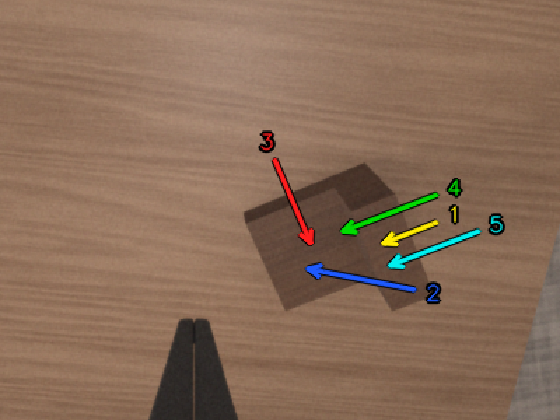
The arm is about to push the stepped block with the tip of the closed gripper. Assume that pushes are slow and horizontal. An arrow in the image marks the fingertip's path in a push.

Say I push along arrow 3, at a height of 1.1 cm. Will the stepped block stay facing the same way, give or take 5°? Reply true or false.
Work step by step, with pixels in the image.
The push goes from (274, 160) to (310, 242).
In the image, it goes mostly down.
The center of mass is at (345, 238). Projected to the push's height, it's at (342, 233).
The push's line passes left of the center of mass.
Pushing down, left of the center of mass, turns it counterclockwise.
Answer: false
